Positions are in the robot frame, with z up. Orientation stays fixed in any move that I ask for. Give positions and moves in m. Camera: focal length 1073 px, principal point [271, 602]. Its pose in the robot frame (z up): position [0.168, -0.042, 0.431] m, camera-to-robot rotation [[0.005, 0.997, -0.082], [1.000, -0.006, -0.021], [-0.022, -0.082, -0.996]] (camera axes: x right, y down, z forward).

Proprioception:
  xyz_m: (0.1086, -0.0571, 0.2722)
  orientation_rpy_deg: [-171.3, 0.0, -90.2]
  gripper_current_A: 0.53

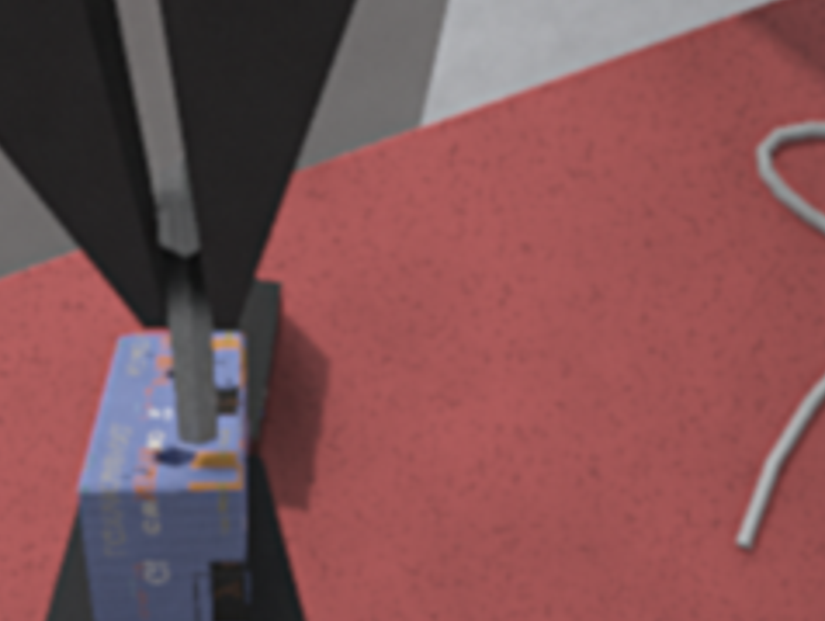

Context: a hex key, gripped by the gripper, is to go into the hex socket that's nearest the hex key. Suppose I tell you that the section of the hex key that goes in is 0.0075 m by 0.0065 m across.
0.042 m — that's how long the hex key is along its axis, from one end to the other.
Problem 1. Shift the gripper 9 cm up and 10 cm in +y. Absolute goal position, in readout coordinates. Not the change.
(0.1086, 0.0429, 0.3622)

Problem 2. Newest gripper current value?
0.53 A
